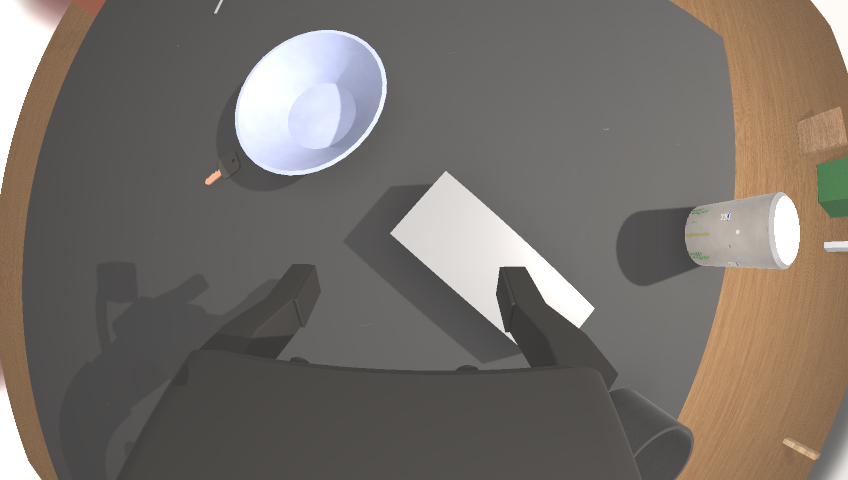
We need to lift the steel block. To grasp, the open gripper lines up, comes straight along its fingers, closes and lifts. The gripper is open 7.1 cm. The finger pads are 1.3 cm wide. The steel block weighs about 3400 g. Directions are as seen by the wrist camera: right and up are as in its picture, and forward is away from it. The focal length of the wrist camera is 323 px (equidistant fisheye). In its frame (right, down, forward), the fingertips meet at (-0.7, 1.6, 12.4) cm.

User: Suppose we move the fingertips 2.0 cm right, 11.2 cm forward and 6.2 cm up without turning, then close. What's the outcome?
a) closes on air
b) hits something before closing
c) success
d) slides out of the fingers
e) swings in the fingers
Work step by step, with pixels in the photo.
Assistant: Open fingertips: (394, 177) and (489, 178)
Their height above the table: 4.1 cm
Way in: clear.
The fingers overlap it by 0.9 cm from their tips.
They meet a corner or a slope.
That's too steep for friction to hold.
Answer: d
